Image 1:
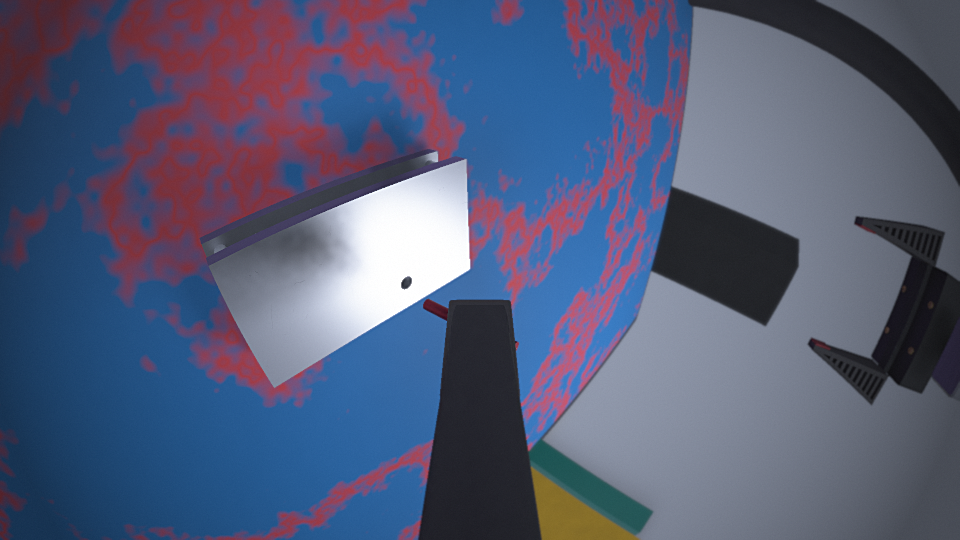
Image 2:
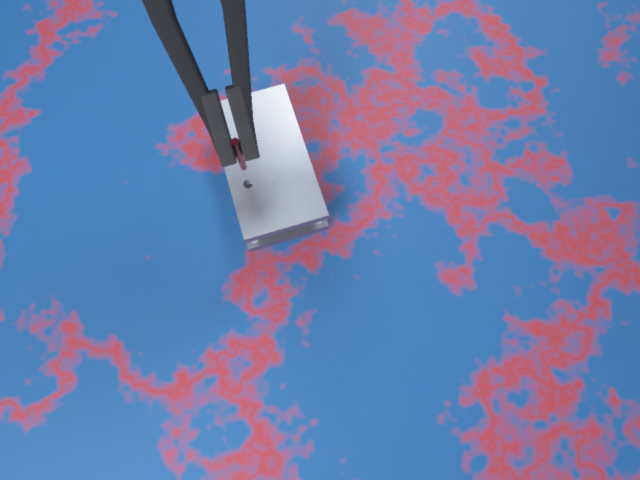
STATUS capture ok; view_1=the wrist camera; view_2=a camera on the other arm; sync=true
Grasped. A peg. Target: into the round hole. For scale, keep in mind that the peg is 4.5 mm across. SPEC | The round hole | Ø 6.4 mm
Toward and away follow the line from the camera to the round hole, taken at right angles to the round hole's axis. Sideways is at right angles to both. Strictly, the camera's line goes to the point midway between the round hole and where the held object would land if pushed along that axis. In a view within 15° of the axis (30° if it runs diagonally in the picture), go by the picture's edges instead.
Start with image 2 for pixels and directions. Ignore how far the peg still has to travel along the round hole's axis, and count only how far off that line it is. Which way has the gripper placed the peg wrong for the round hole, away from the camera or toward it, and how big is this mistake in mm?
Away from the camera, 3.2 mm.
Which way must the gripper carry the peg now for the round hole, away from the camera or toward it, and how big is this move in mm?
Toward the camera, 3.2 mm.
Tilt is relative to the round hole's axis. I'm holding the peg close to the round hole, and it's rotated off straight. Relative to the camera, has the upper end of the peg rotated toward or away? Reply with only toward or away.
toward
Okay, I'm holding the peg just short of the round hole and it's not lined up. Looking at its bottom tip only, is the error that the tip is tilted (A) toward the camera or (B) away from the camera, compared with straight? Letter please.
B
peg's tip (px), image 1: [426, 304]
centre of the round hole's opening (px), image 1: [406, 282]
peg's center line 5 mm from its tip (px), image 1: [436, 309]
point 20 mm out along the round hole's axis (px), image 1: [437, 304]
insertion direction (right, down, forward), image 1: [-0.73, -0.39, 0.56]
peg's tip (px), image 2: [243, 166]
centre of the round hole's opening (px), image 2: [248, 183]
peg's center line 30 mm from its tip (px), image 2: [237, 148]
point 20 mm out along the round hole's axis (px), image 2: [243, 169]
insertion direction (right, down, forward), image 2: [0.02, 0.33, 0.94]
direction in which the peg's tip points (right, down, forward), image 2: [-0.03, 0.21, 0.98]
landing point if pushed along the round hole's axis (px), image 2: [247, 179]
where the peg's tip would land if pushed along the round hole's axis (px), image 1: [400, 285]
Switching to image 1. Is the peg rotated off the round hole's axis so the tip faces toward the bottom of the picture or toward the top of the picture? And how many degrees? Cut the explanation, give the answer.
down, 7°
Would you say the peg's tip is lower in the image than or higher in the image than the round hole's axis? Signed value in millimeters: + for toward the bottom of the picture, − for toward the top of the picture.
2.3
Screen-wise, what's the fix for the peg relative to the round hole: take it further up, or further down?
Take it further up on the screen.
